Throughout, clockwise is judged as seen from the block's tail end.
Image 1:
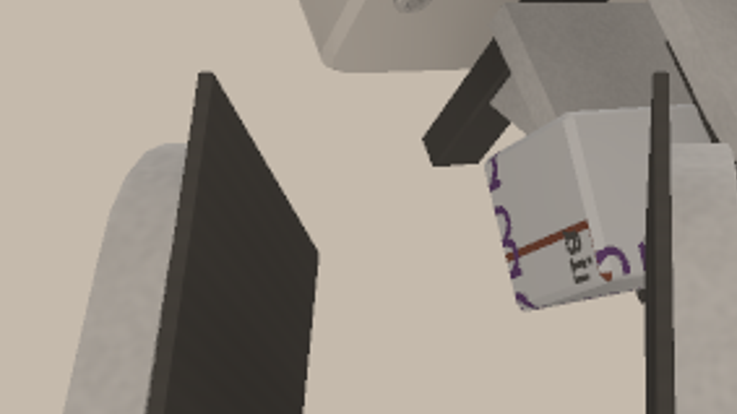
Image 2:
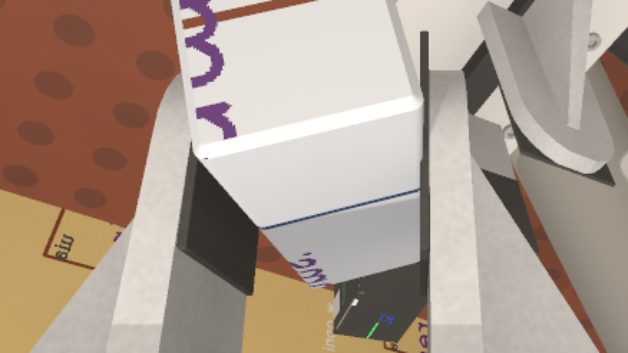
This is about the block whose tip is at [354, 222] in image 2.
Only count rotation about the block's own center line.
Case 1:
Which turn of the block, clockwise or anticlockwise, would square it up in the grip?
Clockwise
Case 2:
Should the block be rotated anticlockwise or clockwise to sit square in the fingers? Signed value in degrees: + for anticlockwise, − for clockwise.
-15
